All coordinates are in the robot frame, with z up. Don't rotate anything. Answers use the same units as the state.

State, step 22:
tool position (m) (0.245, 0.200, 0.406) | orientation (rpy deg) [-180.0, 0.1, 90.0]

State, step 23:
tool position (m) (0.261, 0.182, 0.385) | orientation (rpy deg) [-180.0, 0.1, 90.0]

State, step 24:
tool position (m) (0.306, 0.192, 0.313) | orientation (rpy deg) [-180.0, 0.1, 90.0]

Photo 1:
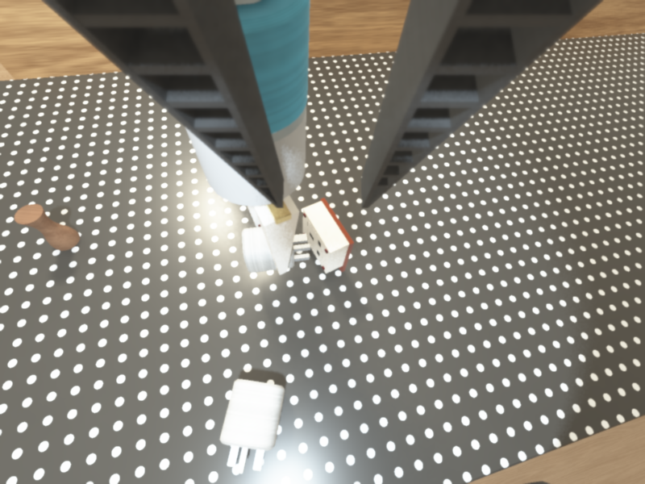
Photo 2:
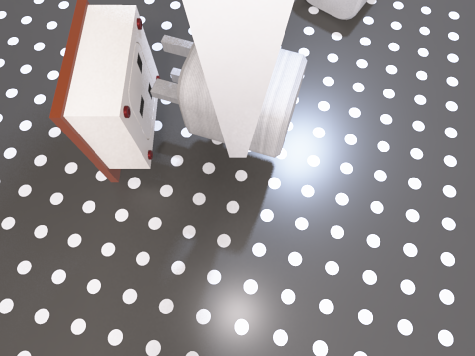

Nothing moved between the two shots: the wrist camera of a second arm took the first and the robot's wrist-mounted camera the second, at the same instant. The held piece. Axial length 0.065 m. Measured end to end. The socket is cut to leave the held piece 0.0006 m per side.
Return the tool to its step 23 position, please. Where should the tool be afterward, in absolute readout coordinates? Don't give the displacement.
(0.261, 0.182, 0.385)
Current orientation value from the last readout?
[-180.0, 0.1, 90.0]
